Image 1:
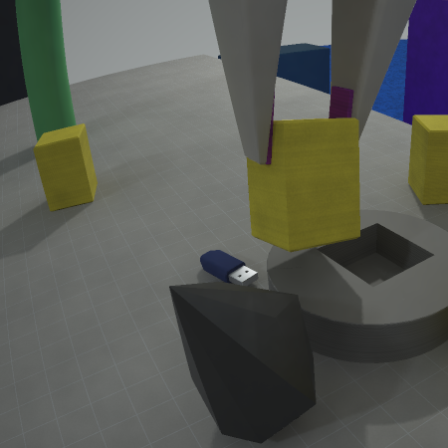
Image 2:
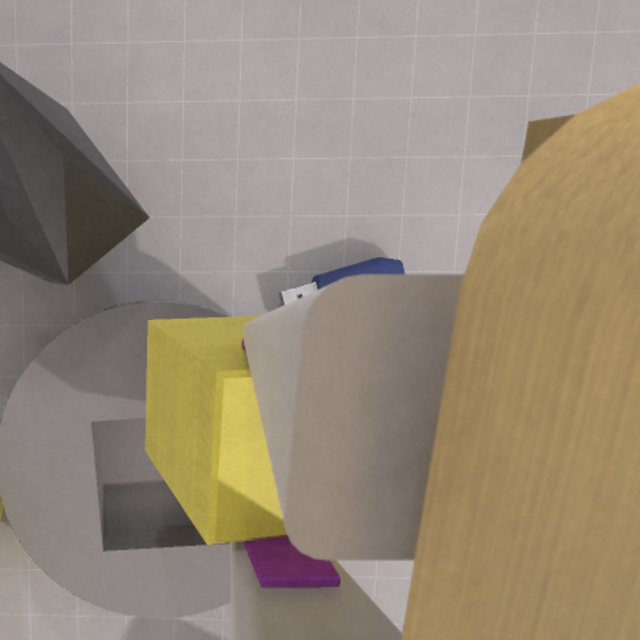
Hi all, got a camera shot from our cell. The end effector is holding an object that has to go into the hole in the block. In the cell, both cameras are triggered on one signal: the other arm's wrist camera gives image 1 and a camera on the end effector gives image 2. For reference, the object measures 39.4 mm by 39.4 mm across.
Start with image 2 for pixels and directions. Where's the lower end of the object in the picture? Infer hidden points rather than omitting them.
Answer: [210, 382]

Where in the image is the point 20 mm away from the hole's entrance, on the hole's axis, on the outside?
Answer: [166, 502]

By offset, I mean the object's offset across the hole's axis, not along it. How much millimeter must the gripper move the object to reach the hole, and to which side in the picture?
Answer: 12 mm to the left

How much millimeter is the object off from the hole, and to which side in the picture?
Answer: 12 mm to the right

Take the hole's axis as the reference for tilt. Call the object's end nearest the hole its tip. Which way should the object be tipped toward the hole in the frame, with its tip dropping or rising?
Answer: dropping

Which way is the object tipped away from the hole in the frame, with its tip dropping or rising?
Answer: rising

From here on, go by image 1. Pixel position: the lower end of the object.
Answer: [304, 237]

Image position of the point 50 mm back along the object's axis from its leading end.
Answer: [300, 136]

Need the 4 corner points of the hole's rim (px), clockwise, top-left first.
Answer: [316, 249], [377, 222], [434, 254], [373, 287]

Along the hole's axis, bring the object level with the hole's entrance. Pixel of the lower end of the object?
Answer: [305, 262]

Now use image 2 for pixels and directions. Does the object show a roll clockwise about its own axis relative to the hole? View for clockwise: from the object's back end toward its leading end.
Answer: yes

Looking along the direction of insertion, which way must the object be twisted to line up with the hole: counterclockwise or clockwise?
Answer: counterclockwise

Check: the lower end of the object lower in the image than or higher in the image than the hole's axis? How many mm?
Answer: higher, 35 mm

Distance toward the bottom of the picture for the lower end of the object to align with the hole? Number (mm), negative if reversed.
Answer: +35

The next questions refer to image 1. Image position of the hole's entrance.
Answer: [375, 251]

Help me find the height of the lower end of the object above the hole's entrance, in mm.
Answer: 15 mm

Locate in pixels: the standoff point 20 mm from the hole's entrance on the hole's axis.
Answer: [376, 218]

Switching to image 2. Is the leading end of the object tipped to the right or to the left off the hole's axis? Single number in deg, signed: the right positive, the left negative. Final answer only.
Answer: -14.4

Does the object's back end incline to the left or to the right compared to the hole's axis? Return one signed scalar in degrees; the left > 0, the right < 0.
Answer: -14.4

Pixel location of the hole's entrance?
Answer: [164, 483]

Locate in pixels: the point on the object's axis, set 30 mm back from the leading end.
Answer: [249, 415]

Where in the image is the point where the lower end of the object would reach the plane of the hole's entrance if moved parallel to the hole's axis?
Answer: [205, 376]

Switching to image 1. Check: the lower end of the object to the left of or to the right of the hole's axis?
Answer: left

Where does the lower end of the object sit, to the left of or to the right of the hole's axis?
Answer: left
